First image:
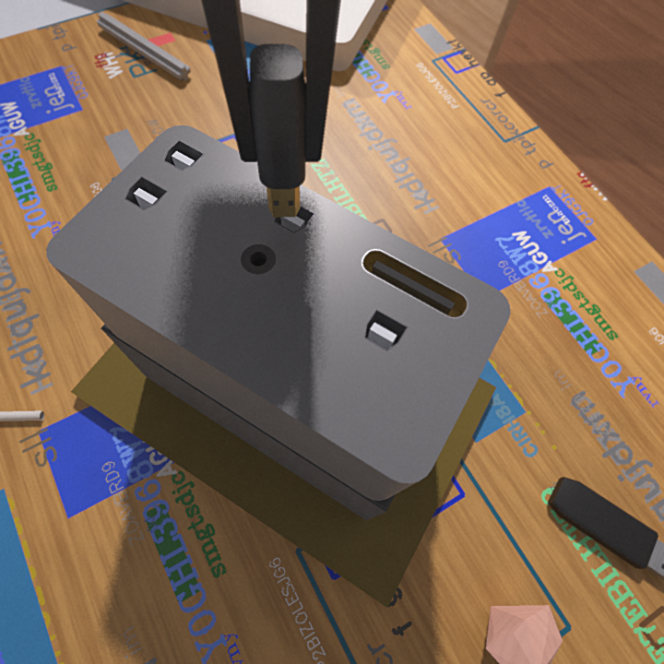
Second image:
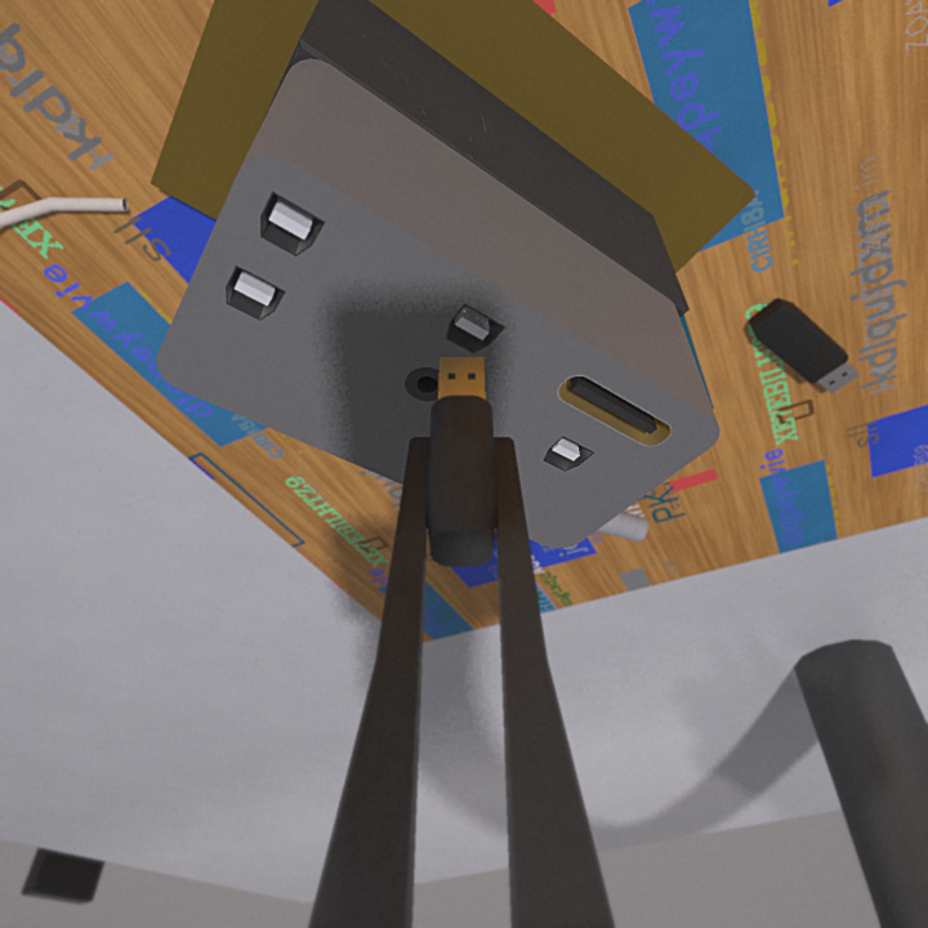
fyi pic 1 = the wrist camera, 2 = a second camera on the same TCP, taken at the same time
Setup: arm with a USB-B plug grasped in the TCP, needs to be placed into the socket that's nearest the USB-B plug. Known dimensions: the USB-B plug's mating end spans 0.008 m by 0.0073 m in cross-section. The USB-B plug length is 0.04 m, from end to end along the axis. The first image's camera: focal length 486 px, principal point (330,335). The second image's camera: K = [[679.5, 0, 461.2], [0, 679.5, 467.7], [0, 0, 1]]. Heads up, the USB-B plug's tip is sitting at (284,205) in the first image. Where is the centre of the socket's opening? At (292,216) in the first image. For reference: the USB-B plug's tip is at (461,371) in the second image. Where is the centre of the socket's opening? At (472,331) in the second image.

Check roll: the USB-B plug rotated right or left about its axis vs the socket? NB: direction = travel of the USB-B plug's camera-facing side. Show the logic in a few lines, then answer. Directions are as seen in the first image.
Across its tip, its midline runs from (268,205) to (300,205)
Matched to the socket, that would run from (271,198) to (297,213)
So it's rolled about 34° right
Final answer: Right
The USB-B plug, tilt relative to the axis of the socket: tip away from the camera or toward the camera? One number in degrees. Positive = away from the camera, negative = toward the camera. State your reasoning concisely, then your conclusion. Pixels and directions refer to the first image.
Tip at (284,205)
30 mm back along its center line: (278,108)
If it were straight, that would be at (278,108)
The difference has a component of 0.0 px away from the camera
At about 3.72 px/mm, that's 0.0 / 3.72 = 0.0 mm
Its rear end leans asin(0.0 / 30) = 0° that way
Final answer: 0
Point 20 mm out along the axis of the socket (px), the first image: (290,163)
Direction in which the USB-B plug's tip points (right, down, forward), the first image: [-0.05, 0.40, 0.92]
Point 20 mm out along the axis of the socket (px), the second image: (473,401)
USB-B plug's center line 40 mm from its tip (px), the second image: (461,547)
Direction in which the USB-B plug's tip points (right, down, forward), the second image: [0.00, -0.74, 0.67]
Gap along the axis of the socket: 8.4 mm
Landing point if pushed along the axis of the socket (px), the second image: (461,343)
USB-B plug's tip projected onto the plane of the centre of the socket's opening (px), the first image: (285,225)
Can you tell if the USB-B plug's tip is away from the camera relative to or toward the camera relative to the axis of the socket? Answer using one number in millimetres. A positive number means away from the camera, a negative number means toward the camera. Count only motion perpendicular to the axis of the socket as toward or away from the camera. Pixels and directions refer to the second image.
3.0
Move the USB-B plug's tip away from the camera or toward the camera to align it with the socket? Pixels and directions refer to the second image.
Toward
